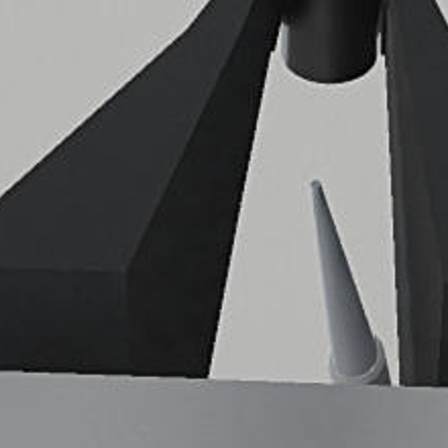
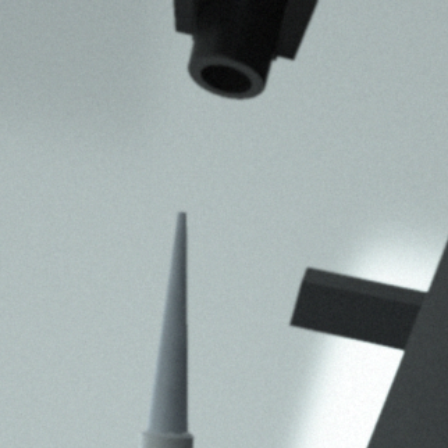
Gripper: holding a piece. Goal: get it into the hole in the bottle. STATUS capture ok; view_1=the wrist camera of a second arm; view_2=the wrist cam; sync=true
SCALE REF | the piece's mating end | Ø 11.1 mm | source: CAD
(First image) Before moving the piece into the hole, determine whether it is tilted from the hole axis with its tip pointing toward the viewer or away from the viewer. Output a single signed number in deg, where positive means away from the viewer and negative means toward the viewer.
0
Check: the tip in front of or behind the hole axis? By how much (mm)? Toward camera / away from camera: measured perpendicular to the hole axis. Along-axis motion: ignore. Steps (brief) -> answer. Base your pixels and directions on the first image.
The first image: tip at (315, 184), hole at (329, 54)
The second image: tip at (182, 213), hole at (226, 79)
Let g be the gap along the axis, d the offset away from the first image's camera, and s the offset to the right in the first image
s ≈ -2.5 mm
In the first image it looks 26.7 mm out along the axis: 0.8 g - 0.6 d - 0.01 s = 26.7
In the second image it looks 27.9 mm out along the axis: 0.92 g + 0.4 d - 0.01 s = 27.9
Solving: g = 31.4 mm, d = -2.6 mm
So: 2.6 mm in front
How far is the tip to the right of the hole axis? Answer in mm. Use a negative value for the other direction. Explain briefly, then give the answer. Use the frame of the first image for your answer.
Tip at (315, 184), hole at (329, 54)
Gap along the axis ≈ 31.4 mm
Pushed straight in, it lands at (317, 62)
Its miss has a component of 12.6 px to the left
Scale that way ≈ 5.01 px/mm
Offset = 12.6 / 5.01 = 2.5 mm
So: -2.5
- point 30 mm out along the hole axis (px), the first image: (327, 170)
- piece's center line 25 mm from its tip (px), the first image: (334, 268)
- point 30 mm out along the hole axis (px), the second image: (193, 212)
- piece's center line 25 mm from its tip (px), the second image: (174, 319)
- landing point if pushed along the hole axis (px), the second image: (216, 71)
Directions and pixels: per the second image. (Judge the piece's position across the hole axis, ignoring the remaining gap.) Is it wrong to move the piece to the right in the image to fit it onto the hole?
No
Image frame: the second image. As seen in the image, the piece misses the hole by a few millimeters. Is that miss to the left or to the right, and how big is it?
To the left, 2.6 mm
